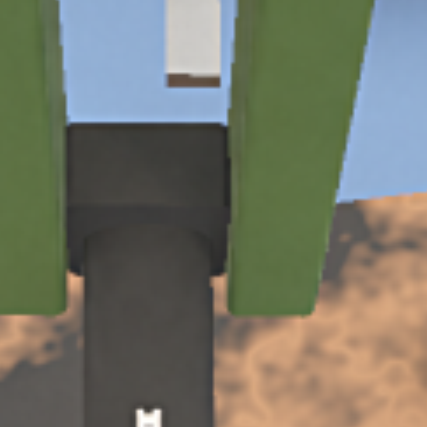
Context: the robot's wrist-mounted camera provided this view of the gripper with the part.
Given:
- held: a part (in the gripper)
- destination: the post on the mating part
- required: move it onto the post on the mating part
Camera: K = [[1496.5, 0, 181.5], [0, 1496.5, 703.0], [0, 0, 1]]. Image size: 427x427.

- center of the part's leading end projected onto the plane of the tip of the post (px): (147, 78)
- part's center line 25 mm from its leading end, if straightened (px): (147, 394)
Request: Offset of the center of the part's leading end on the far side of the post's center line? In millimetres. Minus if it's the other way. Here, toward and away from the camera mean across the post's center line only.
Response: -0.3
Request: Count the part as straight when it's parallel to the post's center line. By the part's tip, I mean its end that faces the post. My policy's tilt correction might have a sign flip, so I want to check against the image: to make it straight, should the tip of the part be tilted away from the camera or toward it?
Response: The tip should be tilted away from the camera.
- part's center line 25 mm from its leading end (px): (148, 398)
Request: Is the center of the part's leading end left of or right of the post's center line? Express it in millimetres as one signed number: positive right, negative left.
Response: -4.5
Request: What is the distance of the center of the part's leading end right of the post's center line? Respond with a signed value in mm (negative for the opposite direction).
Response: -4.5
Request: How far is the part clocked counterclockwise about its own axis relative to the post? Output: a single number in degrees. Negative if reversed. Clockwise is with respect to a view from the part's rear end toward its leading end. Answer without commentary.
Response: 0
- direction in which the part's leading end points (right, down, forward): [-0.01, -0.96, 0.27]
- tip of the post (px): (193, 80)
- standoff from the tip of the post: 9.3 mm
